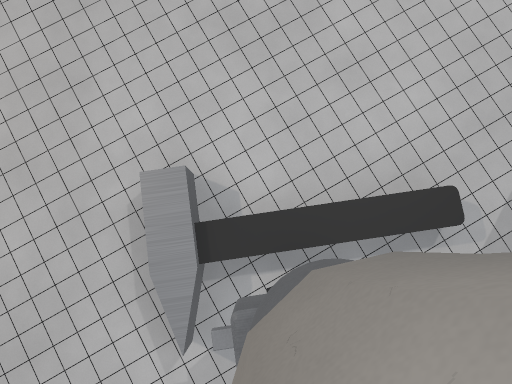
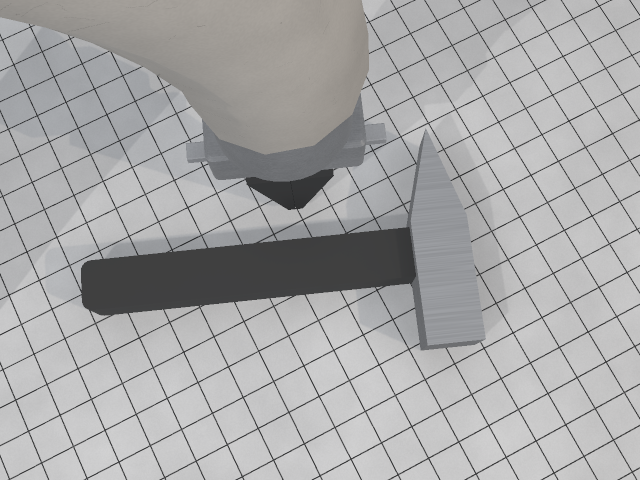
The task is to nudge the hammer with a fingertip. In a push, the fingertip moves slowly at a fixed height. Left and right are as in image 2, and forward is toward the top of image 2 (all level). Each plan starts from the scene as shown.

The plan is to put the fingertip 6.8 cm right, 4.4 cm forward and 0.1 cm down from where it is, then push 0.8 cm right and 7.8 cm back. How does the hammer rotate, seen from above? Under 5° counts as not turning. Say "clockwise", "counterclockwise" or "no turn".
clockwise

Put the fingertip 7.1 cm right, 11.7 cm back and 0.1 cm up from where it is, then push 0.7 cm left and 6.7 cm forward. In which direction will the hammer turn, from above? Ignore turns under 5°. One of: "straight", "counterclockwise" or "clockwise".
straight

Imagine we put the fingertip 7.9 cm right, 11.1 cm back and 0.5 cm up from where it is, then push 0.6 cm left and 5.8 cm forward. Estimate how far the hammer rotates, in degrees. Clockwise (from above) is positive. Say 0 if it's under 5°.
0

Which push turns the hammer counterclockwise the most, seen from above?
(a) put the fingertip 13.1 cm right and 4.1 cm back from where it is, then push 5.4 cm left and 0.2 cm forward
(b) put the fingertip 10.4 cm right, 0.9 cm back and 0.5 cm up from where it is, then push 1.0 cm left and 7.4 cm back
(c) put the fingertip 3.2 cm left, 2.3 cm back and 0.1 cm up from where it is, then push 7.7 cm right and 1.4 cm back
(c)

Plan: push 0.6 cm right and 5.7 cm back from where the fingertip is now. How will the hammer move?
It slides, and turns counterclockwise by about 25° (seen from above).

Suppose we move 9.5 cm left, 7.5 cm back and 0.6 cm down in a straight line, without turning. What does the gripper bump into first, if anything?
The hammer

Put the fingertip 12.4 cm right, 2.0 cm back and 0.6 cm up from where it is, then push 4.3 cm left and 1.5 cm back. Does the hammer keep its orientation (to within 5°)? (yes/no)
yes

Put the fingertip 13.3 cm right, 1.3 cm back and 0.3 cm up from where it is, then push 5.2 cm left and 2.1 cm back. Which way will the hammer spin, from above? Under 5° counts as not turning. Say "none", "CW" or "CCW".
none

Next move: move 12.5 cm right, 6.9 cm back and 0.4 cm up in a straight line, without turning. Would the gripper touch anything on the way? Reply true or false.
true

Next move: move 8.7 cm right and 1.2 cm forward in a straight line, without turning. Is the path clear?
No.
